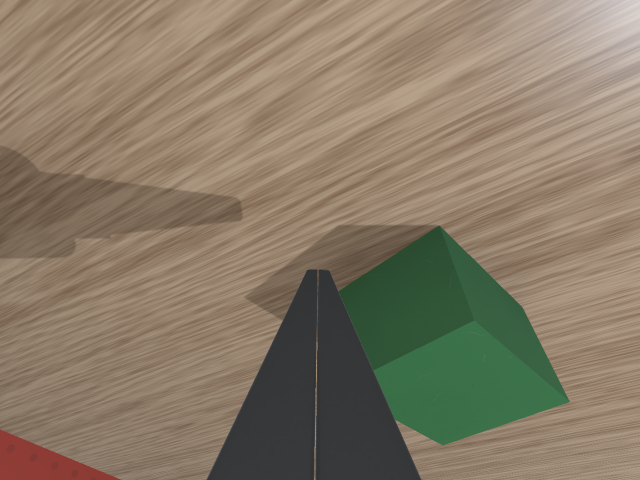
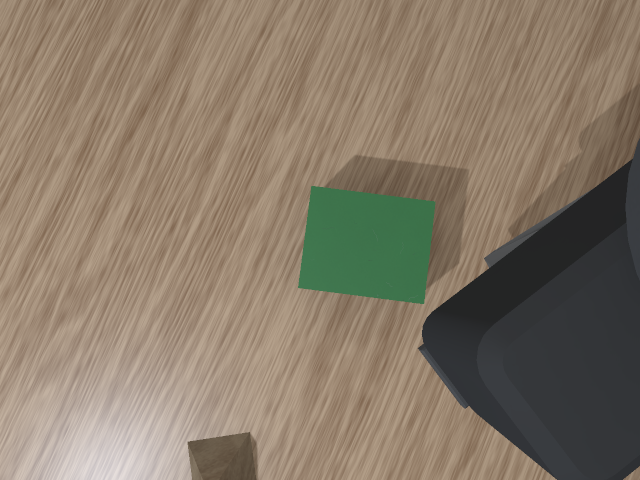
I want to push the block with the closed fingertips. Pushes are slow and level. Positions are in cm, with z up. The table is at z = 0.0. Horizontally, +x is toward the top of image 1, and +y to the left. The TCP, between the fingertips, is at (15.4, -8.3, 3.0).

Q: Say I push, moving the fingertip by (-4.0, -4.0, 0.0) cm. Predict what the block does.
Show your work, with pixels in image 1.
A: The push goes from (318, 277) to (439, 364).
In image 1, it goes mostly right.
The center of mass is at (441, 342). Projected to the push's height, it's at (448, 369).
The push's line passes through the center of mass.
Pushing right, through the center of mass, slides it with almost no turn.
Answer: It slides along with almost no turn.

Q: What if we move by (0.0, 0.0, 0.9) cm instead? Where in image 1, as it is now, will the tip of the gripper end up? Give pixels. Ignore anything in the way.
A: (317, 304)
